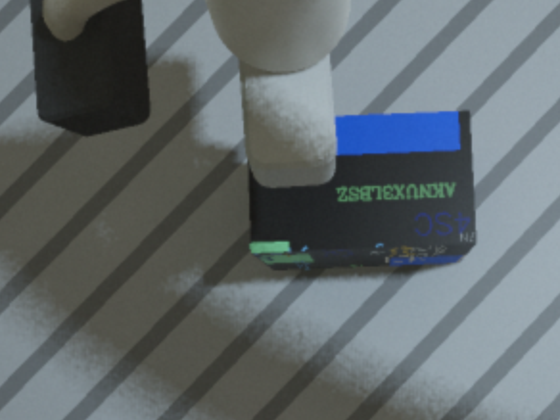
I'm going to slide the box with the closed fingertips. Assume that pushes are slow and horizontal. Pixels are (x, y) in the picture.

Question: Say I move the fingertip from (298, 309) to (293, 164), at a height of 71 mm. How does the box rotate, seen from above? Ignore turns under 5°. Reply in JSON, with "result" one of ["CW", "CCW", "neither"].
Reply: {"result": "CW"}
